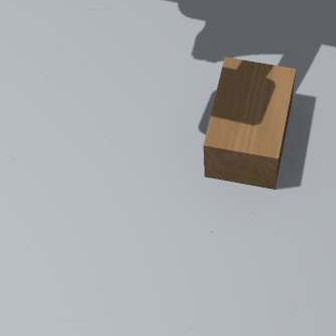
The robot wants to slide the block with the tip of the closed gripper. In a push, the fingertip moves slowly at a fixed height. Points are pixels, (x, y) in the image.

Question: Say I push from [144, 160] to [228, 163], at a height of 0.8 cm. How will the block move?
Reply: It slides, and turns counterclockwise by about 25° (seen from above).

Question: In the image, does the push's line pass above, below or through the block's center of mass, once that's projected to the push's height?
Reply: Below it

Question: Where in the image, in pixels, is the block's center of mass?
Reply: [249, 123]

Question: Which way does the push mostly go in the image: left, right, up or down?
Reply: right
